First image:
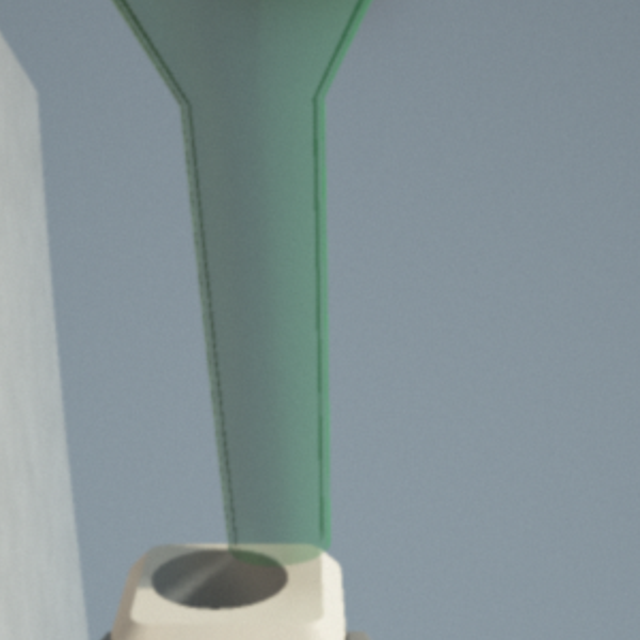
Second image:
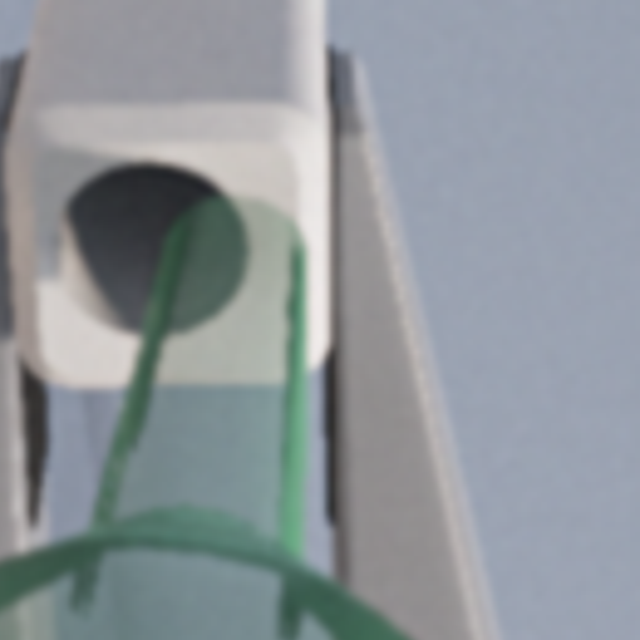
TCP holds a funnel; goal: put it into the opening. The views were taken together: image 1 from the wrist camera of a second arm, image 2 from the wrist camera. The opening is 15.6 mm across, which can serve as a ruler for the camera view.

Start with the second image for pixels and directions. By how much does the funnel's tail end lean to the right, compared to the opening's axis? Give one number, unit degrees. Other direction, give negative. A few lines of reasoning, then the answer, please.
Tip at (236, 261)
50 mm back along its center line: (185, 616)
If it were straight, that would be at (226, 622)
The difference has a component of 41.1 px to the left
At about 16.35 px/mm, that's 41.1 / 16.35 = 2.5 mm
Its tail end leans asin(2.5 / 50) = 3° that way, so its tip points to the right
So: -3

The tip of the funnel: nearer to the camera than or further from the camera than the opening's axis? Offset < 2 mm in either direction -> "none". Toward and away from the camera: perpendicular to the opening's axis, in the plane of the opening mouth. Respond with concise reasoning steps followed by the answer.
The second image: tip at (236, 261), opening at (150, 250)
The first image: tip at (279, 544), opening at (219, 577)
Let g be the gap along the axis, d the offset away from the second image's camera, and s the offset to the right in the second image
s ≈ 6.7 mm
In the second image it looks 0.2 mm out along the axis: 0.44 g + 0.9 d - 0.03 s = 0.2
In the first image it looks 3.5 mm out along the axis: 0.9 g - 0.43 d - 0.07 s = 3.5
Solving: g = 3.7 mm, d = -1.4 mm
So: none

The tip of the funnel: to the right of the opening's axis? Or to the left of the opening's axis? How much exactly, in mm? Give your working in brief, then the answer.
Tip at (236, 261), opening at (150, 250)
Gap along the axis ≈ 3.7 mm
Pushed straight in, it lands at (237, 240)
Its miss has a component of 85.8 px to the right
Scale that way ≈ 12.78 px/mm
Offset = 85.8 / 12.78 = 6.7 mm
So: 6.7 mm right
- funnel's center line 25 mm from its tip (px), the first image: (266, 327)
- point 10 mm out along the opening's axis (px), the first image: (216, 495)
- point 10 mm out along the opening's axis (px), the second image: (145, 308)
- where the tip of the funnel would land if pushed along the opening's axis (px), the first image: (279, 574)
